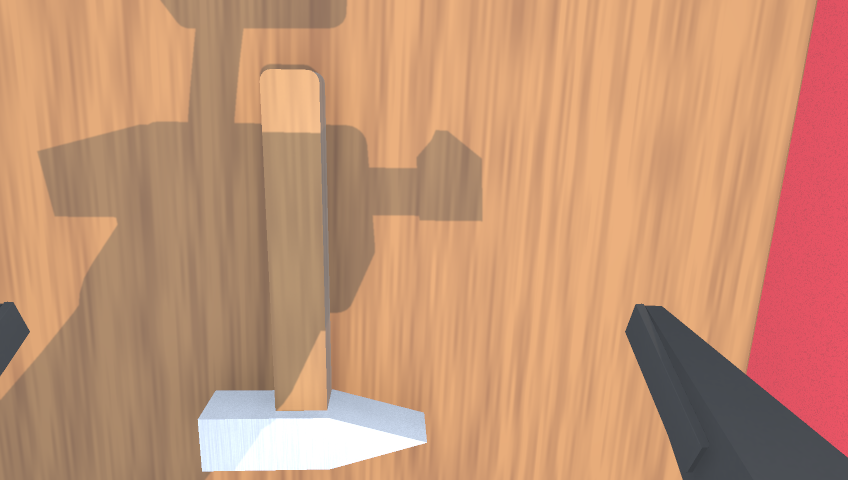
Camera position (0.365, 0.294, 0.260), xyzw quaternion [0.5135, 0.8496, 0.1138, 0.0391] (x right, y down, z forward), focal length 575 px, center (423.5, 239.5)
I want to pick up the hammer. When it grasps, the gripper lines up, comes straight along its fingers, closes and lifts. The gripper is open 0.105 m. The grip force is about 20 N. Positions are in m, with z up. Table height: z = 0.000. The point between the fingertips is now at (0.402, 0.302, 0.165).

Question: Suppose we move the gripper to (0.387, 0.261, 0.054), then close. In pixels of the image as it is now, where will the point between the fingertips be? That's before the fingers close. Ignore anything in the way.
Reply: (278, 112)

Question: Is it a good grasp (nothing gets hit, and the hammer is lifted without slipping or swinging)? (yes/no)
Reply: no

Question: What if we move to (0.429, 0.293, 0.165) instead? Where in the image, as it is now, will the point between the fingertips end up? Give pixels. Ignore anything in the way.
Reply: (225, 421)

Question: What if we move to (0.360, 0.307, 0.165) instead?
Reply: (477, 117)

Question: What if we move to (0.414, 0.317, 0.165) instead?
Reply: (380, 409)

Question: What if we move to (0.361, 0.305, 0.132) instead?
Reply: (446, 109)

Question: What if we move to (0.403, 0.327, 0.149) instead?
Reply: (447, 346)

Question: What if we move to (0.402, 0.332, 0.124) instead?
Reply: (459, 307)
